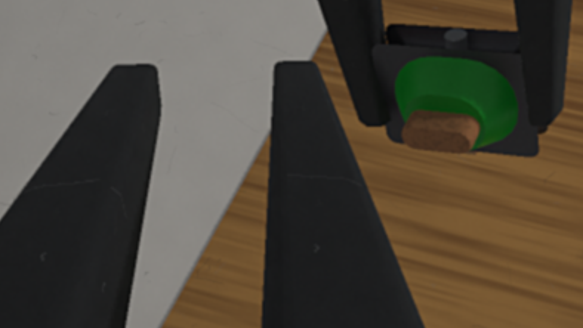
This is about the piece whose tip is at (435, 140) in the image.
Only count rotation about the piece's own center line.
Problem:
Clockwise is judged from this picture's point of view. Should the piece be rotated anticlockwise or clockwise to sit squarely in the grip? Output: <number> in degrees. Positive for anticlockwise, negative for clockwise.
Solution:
6.9
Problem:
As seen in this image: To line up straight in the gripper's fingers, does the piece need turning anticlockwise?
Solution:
Yes
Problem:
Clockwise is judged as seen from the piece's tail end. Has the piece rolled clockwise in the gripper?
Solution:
No
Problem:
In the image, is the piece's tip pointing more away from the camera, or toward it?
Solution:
Toward
